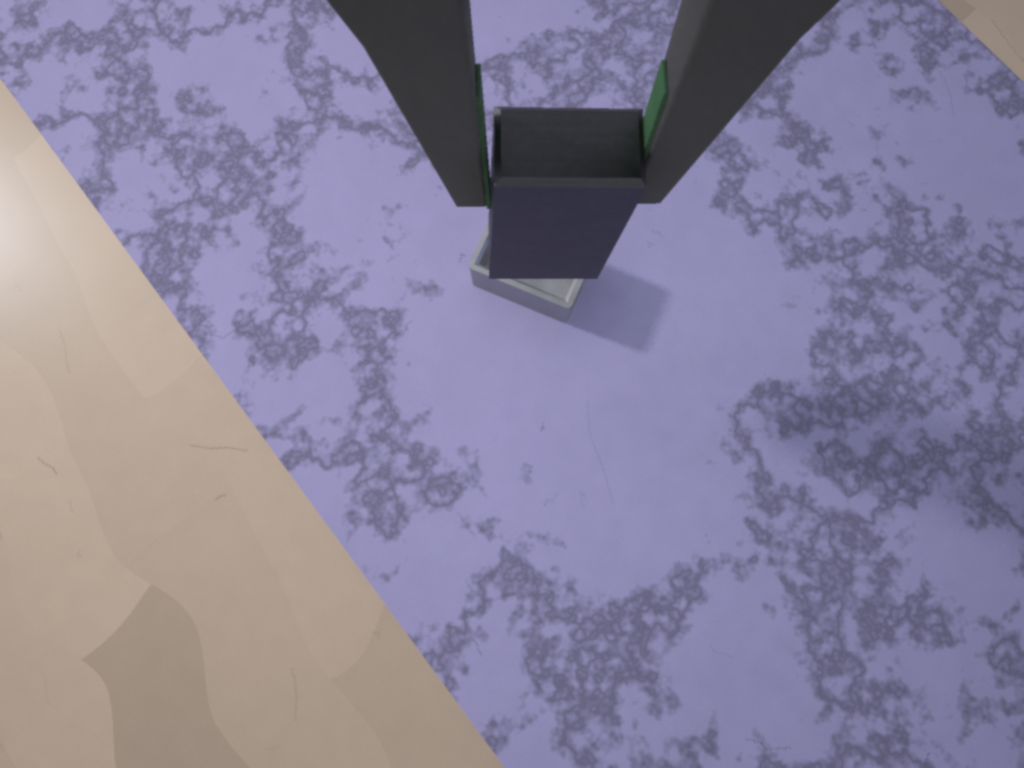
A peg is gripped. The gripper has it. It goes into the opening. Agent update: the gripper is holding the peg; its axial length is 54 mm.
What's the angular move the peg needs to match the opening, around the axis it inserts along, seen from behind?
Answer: 24.2 degrees clockwise
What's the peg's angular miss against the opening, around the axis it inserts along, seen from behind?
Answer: 24.2 degrees counterclockwise
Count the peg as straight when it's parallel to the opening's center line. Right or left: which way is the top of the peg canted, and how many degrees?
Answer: Right, 3.4 degrees
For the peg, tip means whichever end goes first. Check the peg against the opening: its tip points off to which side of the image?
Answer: Left
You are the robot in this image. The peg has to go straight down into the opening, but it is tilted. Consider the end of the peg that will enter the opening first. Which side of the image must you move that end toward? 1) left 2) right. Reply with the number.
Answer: 2
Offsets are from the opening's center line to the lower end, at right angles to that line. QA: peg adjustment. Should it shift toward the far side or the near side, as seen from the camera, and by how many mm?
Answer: Far side, 12 mm
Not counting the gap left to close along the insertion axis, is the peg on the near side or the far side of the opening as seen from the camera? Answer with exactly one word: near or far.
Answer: near
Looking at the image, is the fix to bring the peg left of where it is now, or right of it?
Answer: The fix is to bring it left.
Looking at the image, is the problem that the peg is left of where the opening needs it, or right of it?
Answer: It's right of it.
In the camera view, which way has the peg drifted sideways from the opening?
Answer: To the right
